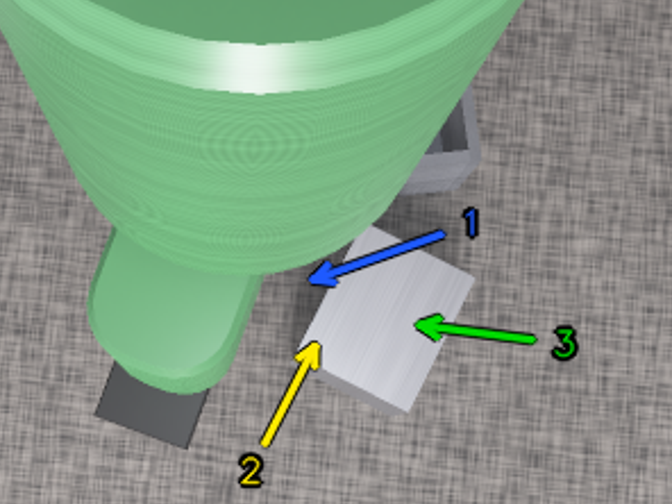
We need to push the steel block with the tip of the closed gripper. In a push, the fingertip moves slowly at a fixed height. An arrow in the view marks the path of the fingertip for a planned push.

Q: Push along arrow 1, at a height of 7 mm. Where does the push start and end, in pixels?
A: From (441, 234) to (313, 279)

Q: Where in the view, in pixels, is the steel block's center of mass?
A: (378, 323)

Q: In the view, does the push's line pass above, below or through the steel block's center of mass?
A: Above it

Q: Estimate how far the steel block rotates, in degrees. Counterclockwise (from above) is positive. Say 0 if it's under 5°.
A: 38
